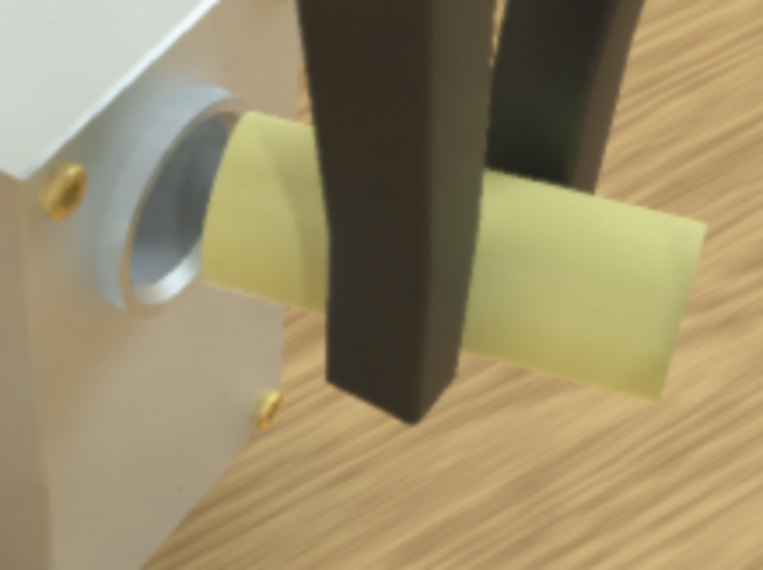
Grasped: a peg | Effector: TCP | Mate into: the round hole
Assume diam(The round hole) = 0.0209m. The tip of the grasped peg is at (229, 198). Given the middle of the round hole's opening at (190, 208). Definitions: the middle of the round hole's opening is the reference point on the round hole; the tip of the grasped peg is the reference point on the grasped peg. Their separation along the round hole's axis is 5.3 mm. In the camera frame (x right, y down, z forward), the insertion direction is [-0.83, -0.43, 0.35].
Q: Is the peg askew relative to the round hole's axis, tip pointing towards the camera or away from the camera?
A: towards
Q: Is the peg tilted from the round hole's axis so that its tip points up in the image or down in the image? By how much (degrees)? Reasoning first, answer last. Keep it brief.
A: Tip at (229, 198)
50 mm back along its center line: (673, 311)
If it were straight, that would be at (634, 396)
The difference has a component of 95.9 px up in the image
At about 9.56 px/mm, that's 95.9 / 9.56 = 10.0 mm
Its back end leans asin(10.0 / 50) = 12° that way, so its tip points down in the image
Answer: down, 12°
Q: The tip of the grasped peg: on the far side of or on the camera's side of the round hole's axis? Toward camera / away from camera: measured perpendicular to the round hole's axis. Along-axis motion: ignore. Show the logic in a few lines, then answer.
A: Tip at (229, 198), round hole at (190, 208)
Gap along the axis ≈ 5.3 mm
Pushed straight in, it lands at (190, 179)
Its miss has a component of 12.5 px towards the camera
Scale that way ≈ 3.53 px/mm
Offset = 12.5 / 3.53 = 3.5 mm
Answer: camera's side
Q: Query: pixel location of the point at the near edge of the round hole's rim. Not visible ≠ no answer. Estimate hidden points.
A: (156, 192)
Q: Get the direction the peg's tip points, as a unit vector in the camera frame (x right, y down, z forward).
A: [-0.95, -0.25, 0.18]
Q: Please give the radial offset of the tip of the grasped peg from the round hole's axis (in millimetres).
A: 4.6 mm
